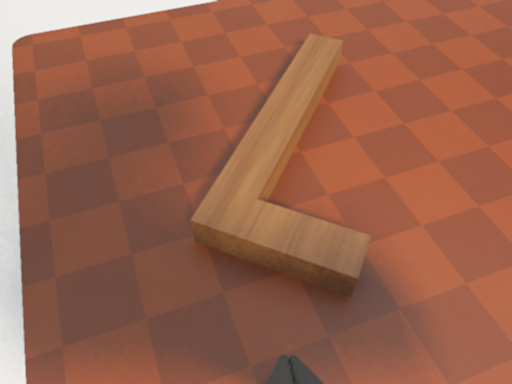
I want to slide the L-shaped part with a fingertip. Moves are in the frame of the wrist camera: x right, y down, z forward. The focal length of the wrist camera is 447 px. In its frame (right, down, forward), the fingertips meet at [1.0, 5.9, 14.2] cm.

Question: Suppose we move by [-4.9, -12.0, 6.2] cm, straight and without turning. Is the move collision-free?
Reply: Yes.

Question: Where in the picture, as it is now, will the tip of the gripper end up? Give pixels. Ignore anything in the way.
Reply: [170, 57]
